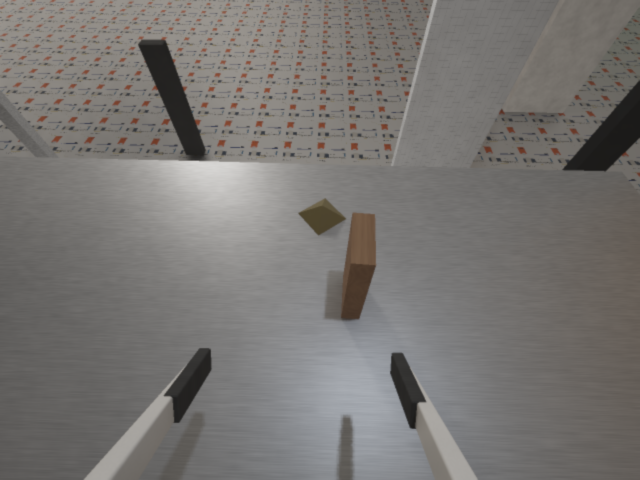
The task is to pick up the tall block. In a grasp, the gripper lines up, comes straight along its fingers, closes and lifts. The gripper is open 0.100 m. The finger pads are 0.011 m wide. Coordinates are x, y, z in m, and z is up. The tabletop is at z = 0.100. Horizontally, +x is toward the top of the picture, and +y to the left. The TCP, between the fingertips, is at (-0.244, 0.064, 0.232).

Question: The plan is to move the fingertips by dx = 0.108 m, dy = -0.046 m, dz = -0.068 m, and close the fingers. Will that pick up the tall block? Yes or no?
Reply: Yes
